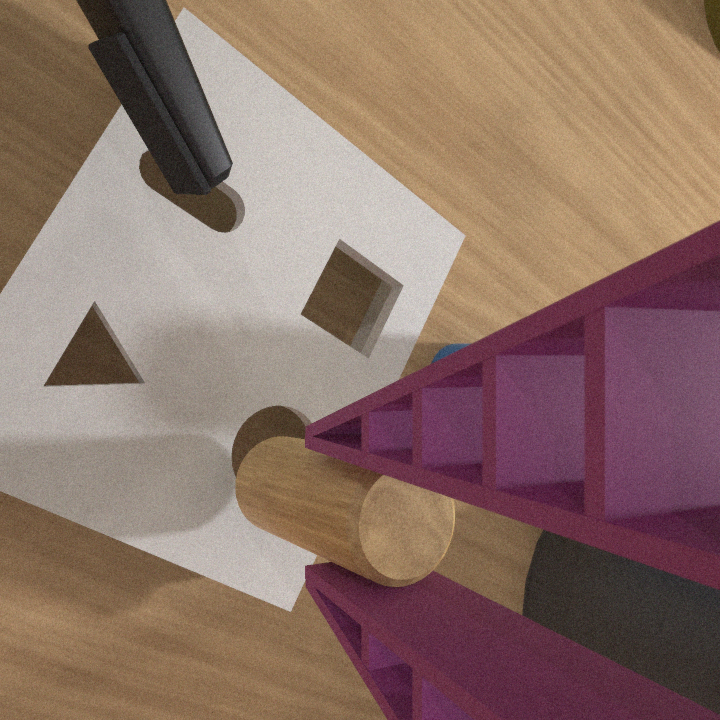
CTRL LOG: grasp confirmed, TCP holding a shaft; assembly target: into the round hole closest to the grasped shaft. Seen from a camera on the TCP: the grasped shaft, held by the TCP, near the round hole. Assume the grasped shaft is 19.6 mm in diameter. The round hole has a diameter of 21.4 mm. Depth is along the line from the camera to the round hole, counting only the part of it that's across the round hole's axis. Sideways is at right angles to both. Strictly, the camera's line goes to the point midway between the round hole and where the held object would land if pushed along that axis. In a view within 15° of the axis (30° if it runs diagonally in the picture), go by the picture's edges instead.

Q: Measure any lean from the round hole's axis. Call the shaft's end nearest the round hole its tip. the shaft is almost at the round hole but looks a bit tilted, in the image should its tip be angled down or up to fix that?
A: its tip should be angled up.
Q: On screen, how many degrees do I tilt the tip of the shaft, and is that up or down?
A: 2°, up
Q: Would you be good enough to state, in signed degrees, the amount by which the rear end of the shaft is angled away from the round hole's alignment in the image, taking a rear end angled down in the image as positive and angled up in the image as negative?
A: -2°
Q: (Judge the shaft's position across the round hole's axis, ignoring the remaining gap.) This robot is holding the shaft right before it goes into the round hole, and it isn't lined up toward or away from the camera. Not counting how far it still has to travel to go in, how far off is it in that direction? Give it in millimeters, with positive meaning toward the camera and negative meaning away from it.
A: +1.7 mm
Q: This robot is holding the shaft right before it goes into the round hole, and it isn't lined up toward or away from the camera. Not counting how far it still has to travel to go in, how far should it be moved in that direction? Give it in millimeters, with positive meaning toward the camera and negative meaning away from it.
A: -1.7 mm
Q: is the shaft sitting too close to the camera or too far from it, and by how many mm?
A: too close to the camera, 1.7 mm
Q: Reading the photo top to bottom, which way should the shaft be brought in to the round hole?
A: Toward the top
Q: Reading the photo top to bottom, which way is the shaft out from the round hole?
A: Toward the bottom
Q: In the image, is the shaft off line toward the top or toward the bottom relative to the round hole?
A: Toward the bottom
